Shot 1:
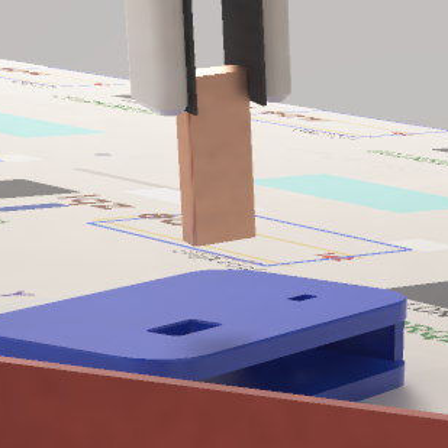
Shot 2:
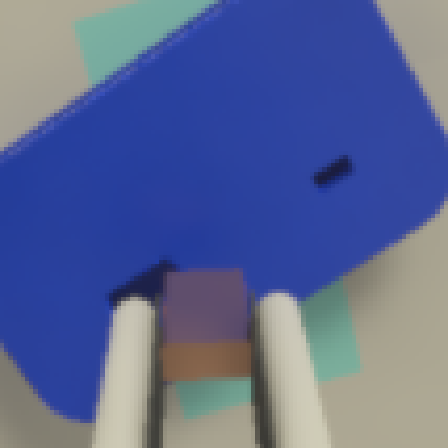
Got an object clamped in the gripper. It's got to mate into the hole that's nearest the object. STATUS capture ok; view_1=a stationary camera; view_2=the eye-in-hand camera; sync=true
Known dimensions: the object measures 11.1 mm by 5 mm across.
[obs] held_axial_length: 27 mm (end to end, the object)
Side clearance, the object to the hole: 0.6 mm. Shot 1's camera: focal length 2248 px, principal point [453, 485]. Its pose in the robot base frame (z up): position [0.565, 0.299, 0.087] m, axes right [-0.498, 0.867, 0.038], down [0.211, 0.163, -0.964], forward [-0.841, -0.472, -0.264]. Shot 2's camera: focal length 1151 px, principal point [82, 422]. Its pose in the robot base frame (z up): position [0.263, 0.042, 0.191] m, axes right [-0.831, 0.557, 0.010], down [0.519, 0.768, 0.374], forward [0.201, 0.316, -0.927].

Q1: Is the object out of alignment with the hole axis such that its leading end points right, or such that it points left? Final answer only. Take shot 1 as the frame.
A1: right
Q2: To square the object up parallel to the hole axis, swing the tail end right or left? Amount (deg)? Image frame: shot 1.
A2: right, 3°
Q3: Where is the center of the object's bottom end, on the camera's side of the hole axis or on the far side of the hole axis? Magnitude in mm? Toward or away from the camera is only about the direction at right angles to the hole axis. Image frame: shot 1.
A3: far side, 7 mm
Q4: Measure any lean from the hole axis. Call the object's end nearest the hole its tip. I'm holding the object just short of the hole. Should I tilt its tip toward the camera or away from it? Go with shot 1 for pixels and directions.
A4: Toward the camera.
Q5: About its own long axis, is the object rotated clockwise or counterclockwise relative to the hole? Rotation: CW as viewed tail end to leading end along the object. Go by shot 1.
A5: clockwise
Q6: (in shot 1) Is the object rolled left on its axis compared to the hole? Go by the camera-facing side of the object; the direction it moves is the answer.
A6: yes
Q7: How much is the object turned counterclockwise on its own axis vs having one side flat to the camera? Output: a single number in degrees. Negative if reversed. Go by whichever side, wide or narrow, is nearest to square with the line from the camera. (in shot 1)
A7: 24
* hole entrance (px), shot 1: [184, 327]
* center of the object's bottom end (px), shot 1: [219, 238]
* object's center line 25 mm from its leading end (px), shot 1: [211, 84]
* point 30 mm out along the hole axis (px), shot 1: [185, 138]
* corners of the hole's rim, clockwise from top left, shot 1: [145, 330], [191, 319], [223, 324], [177, 336]
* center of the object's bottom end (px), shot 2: [204, 286]
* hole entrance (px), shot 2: [146, 294]
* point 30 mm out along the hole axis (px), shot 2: [160, 355]
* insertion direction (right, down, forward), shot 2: [-0.01, -0.37, 0.93]
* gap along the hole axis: 13 mm
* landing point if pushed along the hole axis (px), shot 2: [195, 264]
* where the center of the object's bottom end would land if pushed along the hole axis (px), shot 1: [218, 319]
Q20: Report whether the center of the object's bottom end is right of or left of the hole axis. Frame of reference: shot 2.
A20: right
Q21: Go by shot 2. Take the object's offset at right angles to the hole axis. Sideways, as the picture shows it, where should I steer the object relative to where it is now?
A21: Further left
